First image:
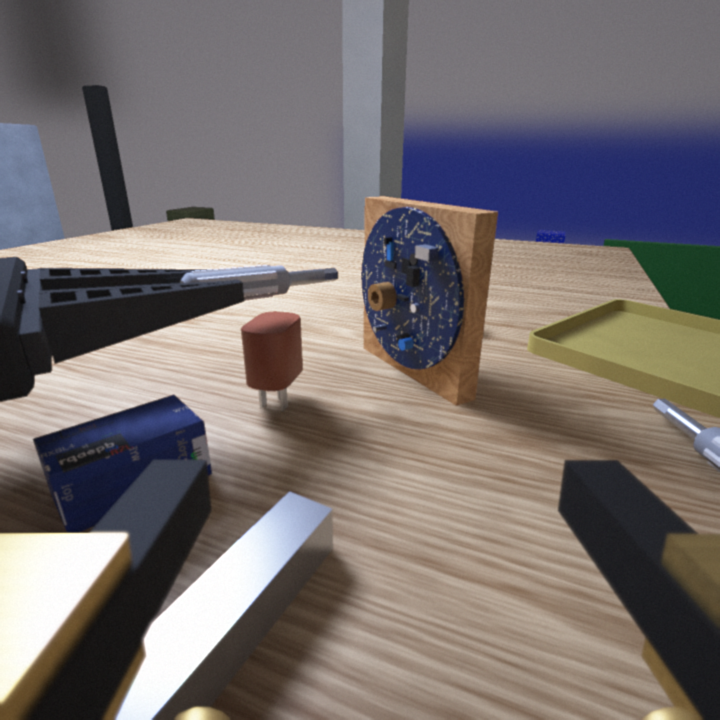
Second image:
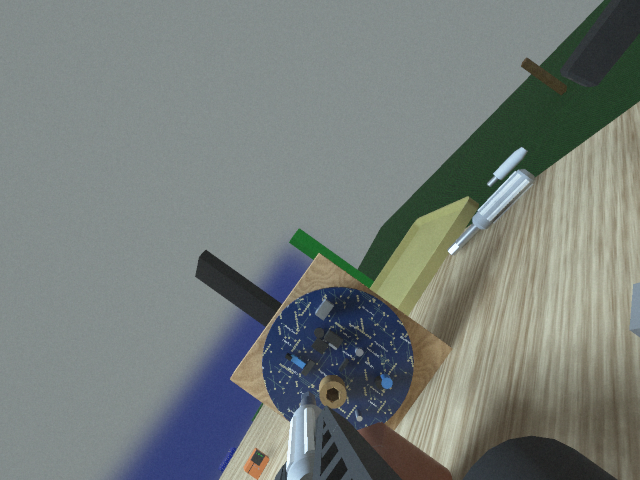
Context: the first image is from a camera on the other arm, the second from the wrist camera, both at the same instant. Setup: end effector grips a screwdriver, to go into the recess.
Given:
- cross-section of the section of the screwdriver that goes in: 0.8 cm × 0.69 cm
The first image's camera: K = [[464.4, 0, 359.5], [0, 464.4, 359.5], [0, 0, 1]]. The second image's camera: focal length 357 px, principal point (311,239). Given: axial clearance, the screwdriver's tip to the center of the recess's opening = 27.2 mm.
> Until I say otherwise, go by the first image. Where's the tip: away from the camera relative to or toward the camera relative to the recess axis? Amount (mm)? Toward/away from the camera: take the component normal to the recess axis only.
5 mm toward
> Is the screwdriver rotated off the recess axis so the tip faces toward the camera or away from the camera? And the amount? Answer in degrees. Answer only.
9° away
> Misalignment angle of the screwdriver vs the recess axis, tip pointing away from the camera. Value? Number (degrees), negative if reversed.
9
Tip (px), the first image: (335,274)
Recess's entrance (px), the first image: (374,297)
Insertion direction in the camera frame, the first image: [0.85, -0.21, 0.48]
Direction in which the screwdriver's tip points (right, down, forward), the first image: [0.77, -0.20, 0.61]
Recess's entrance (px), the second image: (333,395)
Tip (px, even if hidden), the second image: (307,398)
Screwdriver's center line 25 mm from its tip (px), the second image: (308,414)
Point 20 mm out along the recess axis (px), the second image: (335,411)
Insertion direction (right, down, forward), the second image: [0.00, 0.00, 1.00]
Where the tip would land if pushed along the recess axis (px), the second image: (308,378)
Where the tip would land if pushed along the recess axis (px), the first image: (375,268)
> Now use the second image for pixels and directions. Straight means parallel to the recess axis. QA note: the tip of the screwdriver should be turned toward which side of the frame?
Right
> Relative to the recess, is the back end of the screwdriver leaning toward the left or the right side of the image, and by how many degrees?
Toward the right side, 2 degrees
